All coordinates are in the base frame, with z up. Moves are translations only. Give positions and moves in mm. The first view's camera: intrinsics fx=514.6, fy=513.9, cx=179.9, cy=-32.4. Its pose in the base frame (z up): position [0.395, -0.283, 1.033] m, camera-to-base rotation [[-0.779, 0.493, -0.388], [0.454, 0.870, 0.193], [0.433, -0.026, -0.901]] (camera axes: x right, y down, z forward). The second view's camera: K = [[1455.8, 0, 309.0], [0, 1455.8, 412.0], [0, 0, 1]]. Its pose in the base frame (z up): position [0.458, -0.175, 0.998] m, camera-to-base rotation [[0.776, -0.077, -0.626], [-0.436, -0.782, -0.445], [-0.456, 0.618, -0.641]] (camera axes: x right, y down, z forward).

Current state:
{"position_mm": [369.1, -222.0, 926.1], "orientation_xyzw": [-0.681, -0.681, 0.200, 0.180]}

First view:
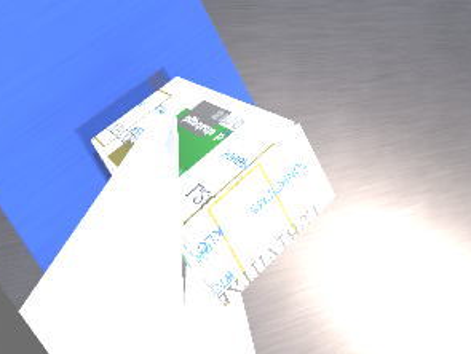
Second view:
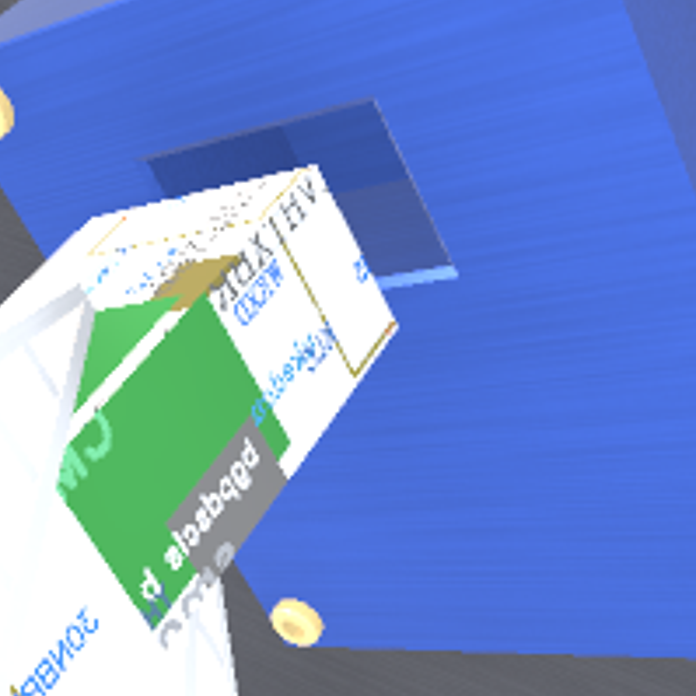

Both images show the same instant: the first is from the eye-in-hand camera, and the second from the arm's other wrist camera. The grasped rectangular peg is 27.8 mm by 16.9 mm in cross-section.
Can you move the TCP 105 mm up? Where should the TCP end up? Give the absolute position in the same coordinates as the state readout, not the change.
[369.1, -222.0, 1031.1]
